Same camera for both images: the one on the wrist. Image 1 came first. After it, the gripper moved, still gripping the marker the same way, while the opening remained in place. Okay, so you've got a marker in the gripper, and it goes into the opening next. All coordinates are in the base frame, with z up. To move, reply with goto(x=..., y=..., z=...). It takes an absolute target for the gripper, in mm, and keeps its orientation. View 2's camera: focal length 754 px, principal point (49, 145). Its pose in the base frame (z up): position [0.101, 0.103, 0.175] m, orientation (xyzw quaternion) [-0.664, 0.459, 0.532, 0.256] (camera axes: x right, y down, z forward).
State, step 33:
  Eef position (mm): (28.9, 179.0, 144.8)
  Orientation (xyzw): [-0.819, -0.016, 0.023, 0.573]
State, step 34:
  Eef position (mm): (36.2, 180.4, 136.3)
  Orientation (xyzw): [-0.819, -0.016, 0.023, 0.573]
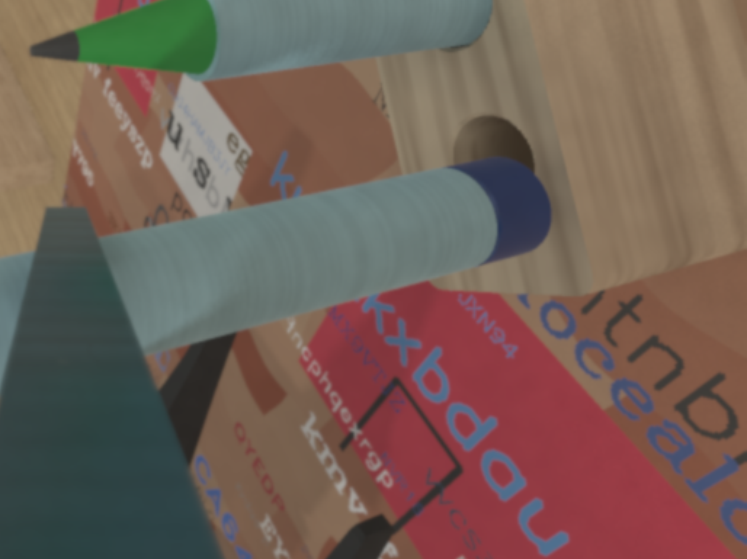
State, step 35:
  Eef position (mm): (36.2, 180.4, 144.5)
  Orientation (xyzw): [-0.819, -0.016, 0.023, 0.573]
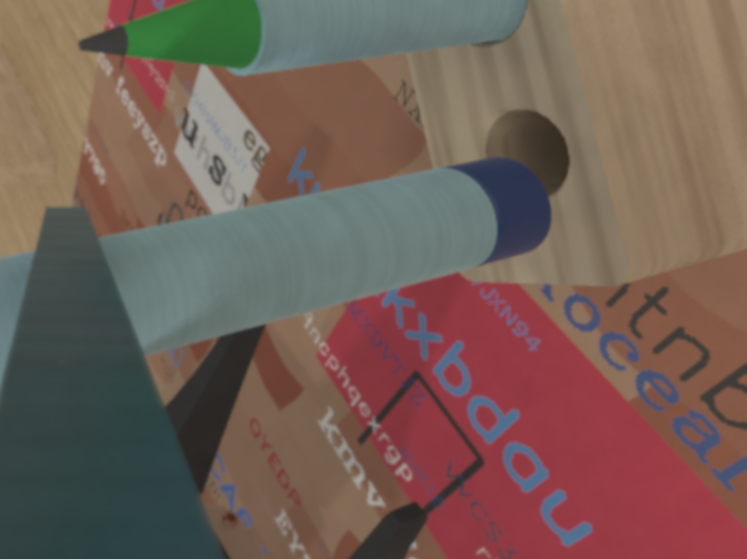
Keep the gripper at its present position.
goto(x=36.2, y=180.4, z=144.5)
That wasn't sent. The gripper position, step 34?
(36.2, 180.4, 136.3)
